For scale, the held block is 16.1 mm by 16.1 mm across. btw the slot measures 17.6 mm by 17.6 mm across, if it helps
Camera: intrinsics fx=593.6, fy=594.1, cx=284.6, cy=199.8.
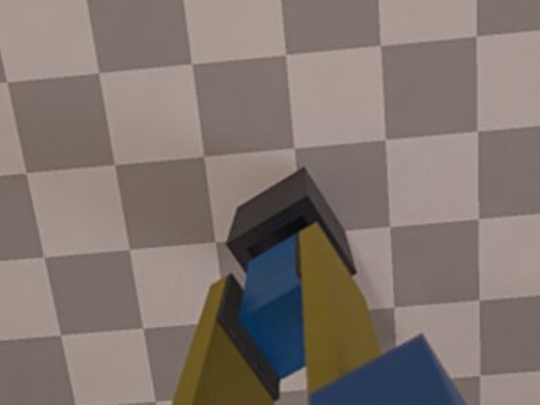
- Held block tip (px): (293, 271)
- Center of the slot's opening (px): (291, 258)
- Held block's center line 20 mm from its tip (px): (294, 305)
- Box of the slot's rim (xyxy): [246, 215, 337, 300]
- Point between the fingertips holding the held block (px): (287, 291)
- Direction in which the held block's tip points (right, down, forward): [0.01, -0.26, 0.97]
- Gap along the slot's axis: 9.4 mm
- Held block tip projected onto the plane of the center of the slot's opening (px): (293, 257)

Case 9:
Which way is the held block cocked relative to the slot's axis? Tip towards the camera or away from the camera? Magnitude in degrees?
0 degrees

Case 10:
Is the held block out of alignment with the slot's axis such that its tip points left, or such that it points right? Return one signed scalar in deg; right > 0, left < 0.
0

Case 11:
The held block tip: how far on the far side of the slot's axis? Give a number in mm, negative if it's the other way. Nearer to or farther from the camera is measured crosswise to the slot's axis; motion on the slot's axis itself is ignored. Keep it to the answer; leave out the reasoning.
-0.3
